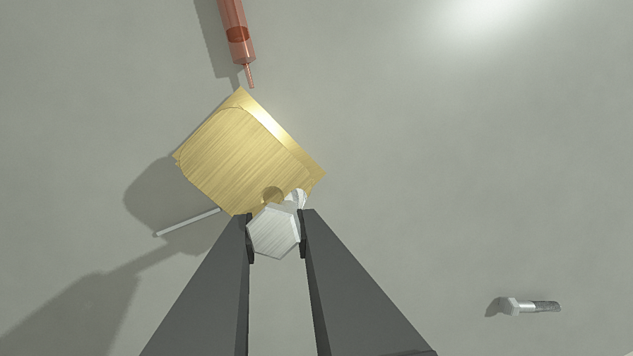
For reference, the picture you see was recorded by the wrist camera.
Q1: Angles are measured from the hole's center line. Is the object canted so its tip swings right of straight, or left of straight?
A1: Right
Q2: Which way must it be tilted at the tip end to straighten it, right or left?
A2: left
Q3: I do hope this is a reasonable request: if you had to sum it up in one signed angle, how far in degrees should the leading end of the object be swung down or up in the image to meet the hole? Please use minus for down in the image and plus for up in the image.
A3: +3.7°
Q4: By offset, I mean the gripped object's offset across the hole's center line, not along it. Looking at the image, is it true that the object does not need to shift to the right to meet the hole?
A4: Yes
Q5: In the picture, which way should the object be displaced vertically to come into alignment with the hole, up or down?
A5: Down
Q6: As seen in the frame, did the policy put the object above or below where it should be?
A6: Above
